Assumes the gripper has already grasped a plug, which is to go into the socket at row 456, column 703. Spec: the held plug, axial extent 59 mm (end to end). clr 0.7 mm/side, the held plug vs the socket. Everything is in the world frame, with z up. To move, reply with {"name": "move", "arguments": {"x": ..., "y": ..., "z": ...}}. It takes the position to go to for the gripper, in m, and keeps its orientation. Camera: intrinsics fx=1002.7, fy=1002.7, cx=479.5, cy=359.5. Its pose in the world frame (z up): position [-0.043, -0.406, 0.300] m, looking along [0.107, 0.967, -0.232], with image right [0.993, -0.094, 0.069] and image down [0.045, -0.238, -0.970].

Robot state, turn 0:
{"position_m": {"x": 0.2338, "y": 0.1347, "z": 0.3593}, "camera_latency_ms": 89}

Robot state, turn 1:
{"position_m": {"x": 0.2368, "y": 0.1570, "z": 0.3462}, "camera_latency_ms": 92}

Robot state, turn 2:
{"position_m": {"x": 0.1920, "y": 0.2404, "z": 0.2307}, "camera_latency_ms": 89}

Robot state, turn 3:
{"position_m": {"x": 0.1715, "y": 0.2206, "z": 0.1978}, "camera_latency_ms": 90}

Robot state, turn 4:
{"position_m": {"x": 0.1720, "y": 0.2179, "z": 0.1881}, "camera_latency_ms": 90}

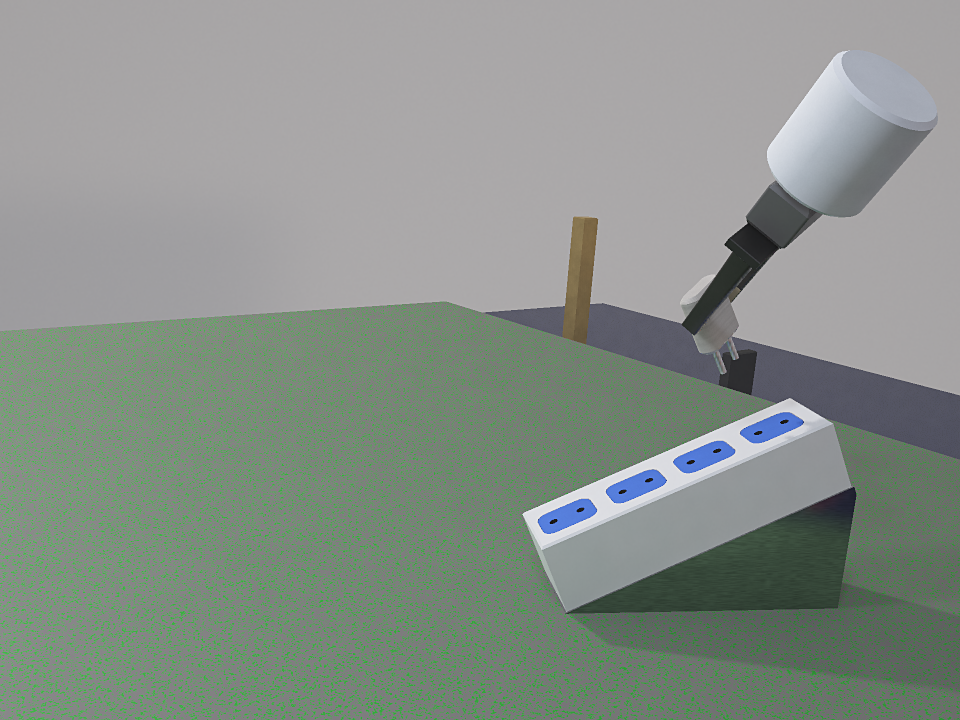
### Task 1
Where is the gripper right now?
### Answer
{"x": 0.1720, "y": 0.2179, "z": 0.1881}
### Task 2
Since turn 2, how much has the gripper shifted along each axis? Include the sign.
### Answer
{"x": -0.0200, "y": -0.0225, "z": -0.0426}
